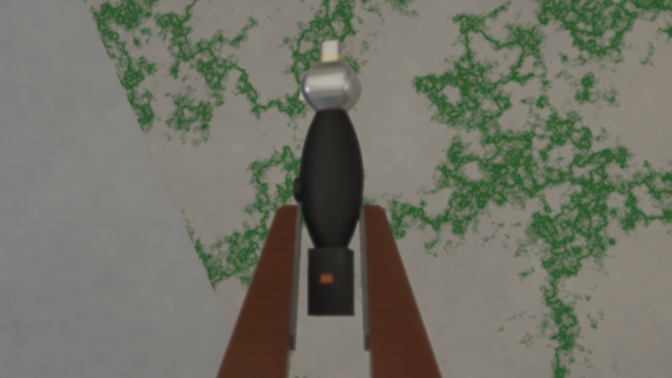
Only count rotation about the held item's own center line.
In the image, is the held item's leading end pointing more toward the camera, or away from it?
away
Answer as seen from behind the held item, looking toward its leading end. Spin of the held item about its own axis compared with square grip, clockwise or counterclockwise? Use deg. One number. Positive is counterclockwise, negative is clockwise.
15
